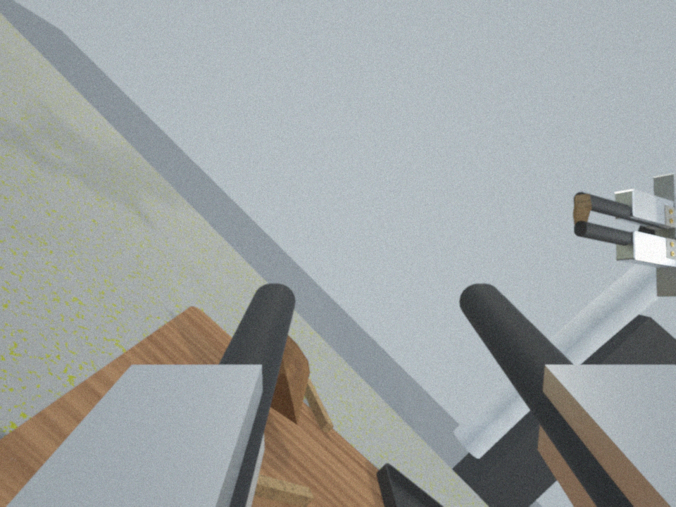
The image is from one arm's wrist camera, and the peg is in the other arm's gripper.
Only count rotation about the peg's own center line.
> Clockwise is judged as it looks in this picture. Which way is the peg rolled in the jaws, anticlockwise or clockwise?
anticlockwise
